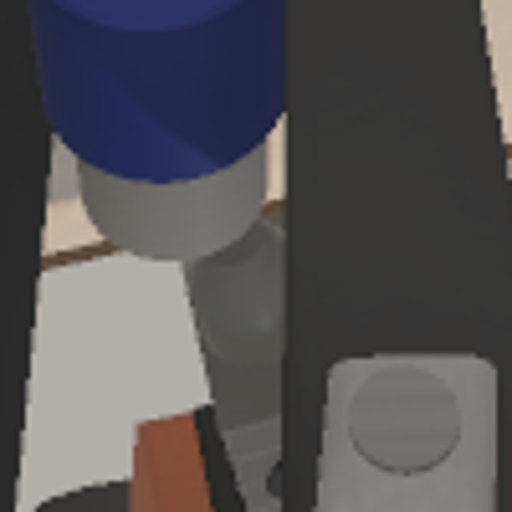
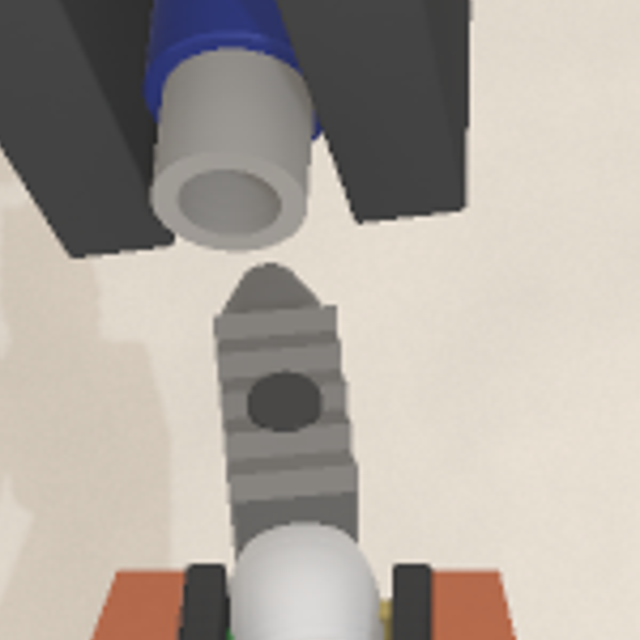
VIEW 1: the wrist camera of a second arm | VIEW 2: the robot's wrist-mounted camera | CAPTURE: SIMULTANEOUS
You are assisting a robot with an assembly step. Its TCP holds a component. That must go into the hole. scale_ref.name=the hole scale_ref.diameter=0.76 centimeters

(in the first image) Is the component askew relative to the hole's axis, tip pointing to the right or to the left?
Left

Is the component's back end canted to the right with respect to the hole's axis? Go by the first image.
Yes

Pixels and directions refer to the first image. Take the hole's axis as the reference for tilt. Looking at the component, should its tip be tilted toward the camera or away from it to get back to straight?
toward

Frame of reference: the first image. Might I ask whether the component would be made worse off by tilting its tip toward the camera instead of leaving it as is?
No
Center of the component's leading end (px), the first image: (232, 239)
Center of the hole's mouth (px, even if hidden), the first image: (174, 179)
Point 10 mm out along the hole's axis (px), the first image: (182, 270)
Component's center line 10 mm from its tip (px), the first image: (260, 325)
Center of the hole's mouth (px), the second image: (229, 203)
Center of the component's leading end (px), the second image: (268, 281)
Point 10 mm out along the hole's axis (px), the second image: (219, 313)
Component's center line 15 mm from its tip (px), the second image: (286, 450)
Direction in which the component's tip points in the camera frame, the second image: [-0.12, -0.81, 0.57]
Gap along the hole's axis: 7.3 mm
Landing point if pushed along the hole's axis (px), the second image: (274, 202)
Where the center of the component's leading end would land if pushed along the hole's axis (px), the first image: (228, 171)
